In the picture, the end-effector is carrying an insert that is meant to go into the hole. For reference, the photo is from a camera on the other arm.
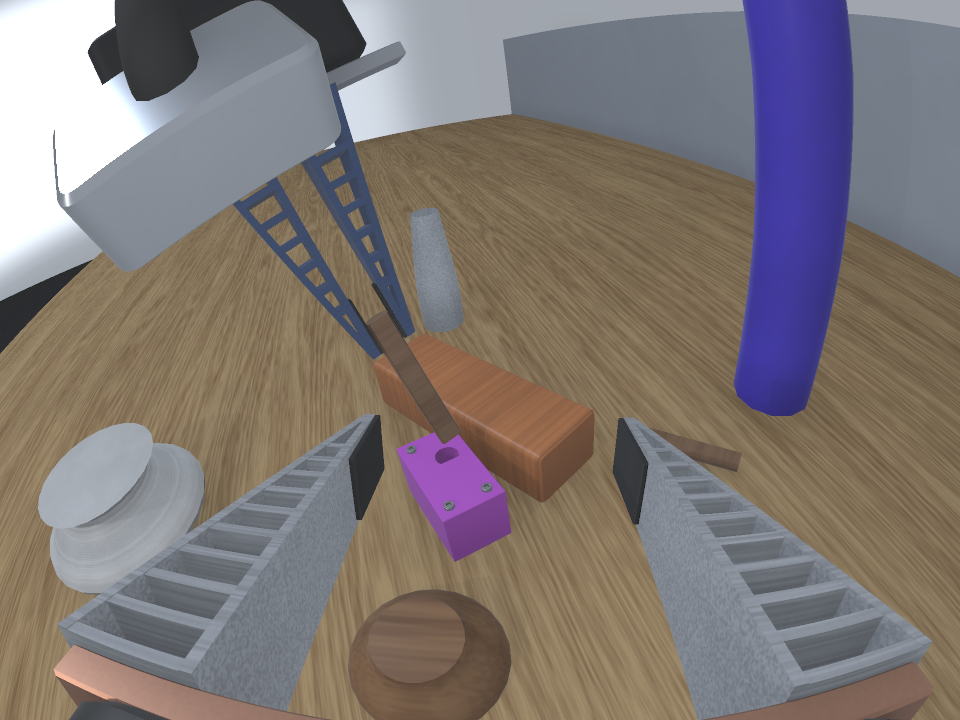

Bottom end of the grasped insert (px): (450, 436)
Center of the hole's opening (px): (446, 455)
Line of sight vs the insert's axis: 60°
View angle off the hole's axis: 47°
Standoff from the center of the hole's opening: 9.7 mm
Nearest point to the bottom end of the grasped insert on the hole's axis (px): (443, 439)
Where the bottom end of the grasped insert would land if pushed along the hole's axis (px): (454, 452)

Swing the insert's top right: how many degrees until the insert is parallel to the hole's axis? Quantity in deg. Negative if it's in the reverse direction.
17

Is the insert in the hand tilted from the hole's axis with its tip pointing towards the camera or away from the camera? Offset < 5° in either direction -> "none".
Towards

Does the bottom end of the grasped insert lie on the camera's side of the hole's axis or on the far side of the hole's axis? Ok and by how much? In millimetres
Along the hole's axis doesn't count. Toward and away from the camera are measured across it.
1.1 mm to the far side

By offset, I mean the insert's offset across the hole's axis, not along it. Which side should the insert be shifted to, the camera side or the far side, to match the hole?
The camera side, 1.1 mm.
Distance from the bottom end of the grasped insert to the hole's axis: 3.6 mm
